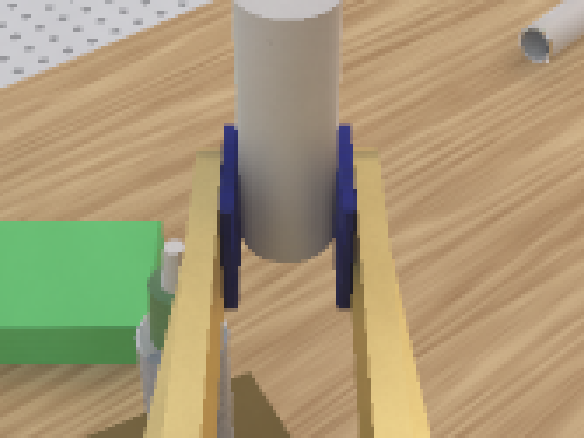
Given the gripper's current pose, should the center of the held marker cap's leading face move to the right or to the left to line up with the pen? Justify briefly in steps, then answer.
Bottom at (287, 232), pen at (174, 247)
Gap along the axis ≈ 9.2 mm
Pushed straight on, it lands at (287, 278)
Its miss has a component of 111.7 px to the right
Scale that way ≈ 6.81 px/mm
Offset = 111.7 / 6.81 = 16.4 mm
So: Left

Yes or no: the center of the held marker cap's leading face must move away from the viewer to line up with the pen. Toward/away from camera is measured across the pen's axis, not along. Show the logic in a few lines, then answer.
Bottom at (287, 232), pen at (174, 247)
Gap along the axis ≈ 9.2 mm
Pushed straight on, it lands at (287, 278)
Its miss has a component of 37.0 px toward the viewer
Scale that way ≈ 4.76 px/mm
Offset = 37.0 / 4.76 = 7.8 mm
So: Yes

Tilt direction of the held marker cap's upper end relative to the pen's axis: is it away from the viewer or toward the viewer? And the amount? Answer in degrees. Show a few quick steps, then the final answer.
Bottom at (287, 232)
30 mm back along its center line: (287, 49)
If it were straight, that would be at (288, 49)
The difference has a component of 0.0 px away from the viewer
At about 4.6 px/mm, that's 0.0 / 4.6 = 0.0 mm
Its upper end leans asin(0.0 / 30) = 0° that way
So: 0 degrees
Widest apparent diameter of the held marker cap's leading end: 93 px
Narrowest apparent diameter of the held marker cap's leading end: 63 px
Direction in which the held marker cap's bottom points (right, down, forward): [0.00, 0.75, 0.66]
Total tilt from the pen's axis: 0 degrees
